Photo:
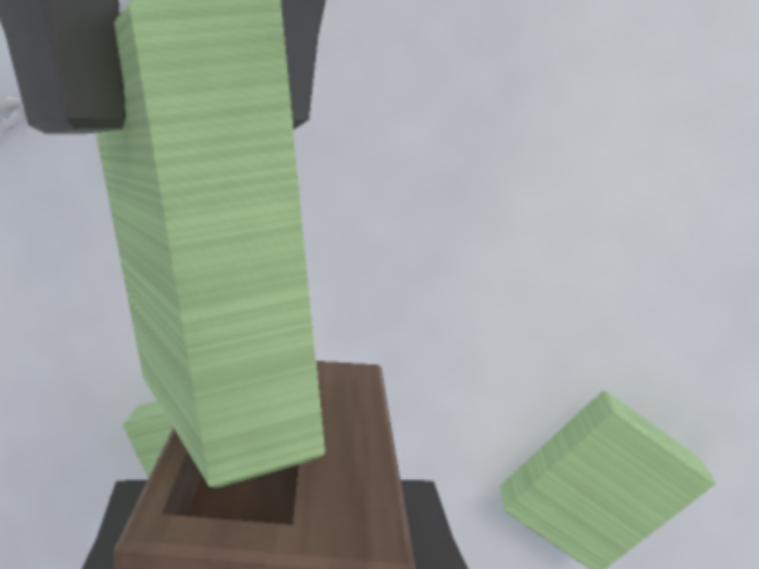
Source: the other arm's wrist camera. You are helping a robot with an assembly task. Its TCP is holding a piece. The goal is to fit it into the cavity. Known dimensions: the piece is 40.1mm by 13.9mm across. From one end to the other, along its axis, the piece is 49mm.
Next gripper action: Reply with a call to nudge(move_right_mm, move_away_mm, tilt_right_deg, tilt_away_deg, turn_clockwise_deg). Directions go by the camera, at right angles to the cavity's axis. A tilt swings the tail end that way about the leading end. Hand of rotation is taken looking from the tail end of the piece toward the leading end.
nudge(4.0, -0.5, 9, -2, 26)

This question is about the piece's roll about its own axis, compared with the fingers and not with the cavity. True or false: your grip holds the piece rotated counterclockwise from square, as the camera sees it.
False

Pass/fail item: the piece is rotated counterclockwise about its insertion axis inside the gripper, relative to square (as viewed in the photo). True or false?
False
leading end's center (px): (219, 414)
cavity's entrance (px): (248, 434)
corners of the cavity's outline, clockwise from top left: (218, 374), (306, 380), (293, 525), (161, 514)
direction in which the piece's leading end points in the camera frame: [0.11, 0.93, 0.35]
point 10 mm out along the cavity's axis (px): (249, 368)
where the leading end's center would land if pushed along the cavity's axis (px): (219, 432)
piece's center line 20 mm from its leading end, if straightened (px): (221, 274)
